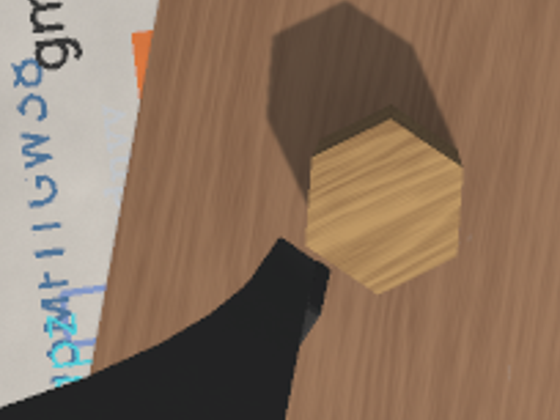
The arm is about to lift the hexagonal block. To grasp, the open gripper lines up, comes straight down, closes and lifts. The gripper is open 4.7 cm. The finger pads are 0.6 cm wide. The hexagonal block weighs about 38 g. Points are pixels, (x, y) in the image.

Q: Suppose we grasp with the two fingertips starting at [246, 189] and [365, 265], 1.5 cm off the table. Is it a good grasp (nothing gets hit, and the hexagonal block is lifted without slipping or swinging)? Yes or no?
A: No
